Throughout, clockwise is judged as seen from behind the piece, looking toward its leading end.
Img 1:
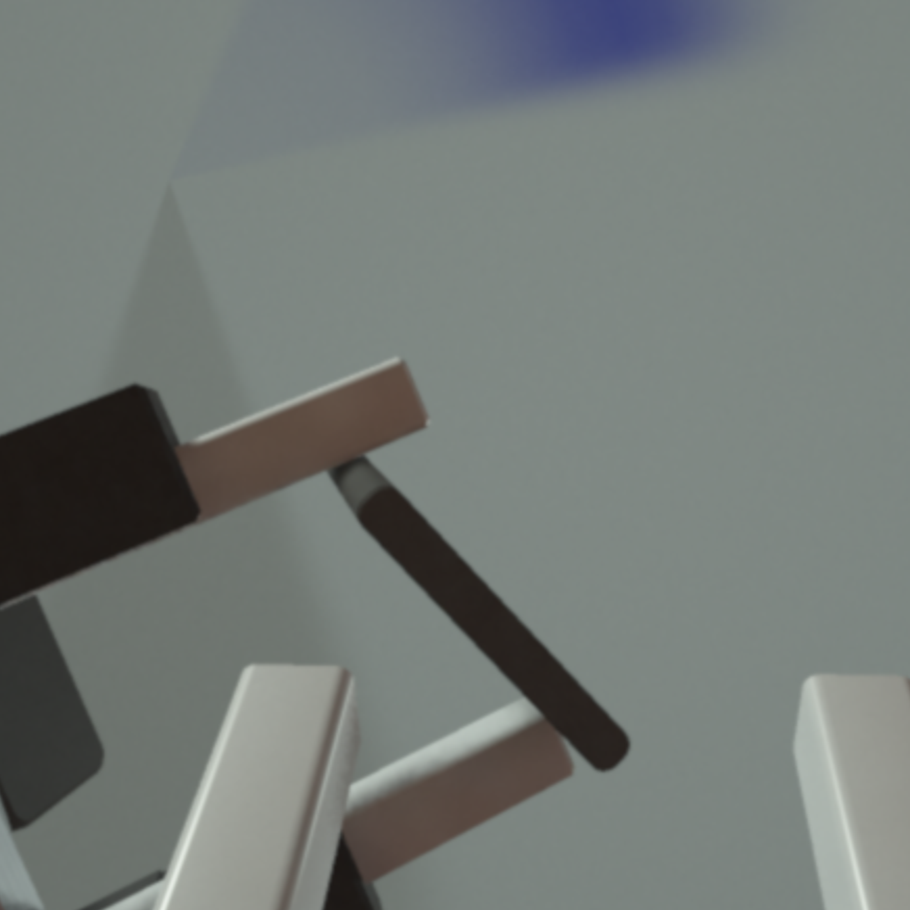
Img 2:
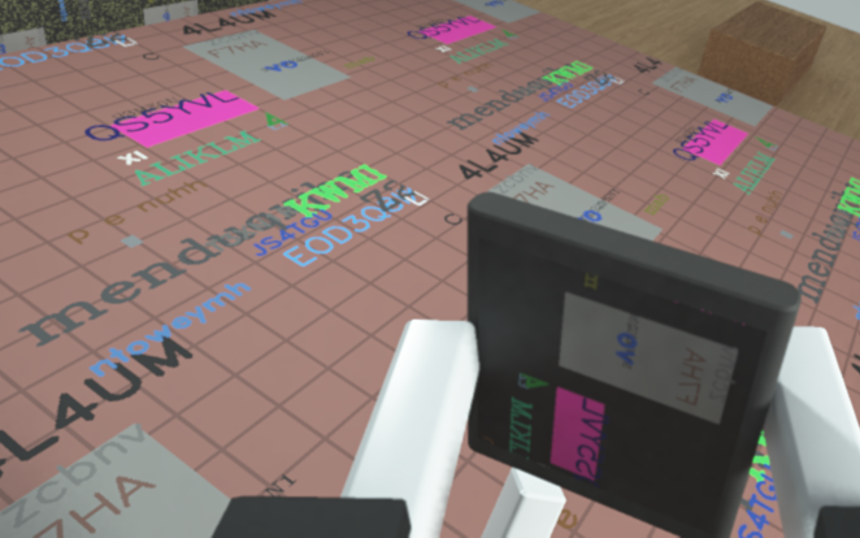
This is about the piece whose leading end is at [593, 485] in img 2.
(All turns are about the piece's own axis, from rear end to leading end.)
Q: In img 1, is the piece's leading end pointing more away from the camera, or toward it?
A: toward

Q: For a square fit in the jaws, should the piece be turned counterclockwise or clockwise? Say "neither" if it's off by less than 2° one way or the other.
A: counterclockwise

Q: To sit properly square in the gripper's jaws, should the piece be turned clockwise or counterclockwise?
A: counterclockwise
